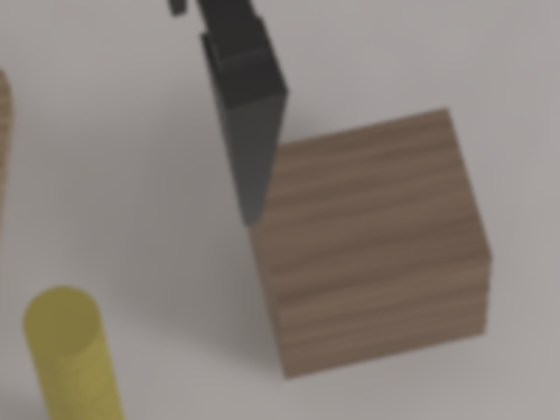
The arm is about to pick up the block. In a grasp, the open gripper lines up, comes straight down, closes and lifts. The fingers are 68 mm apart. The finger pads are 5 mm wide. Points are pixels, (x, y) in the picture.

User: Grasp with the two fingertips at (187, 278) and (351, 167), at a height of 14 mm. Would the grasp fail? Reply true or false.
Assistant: true
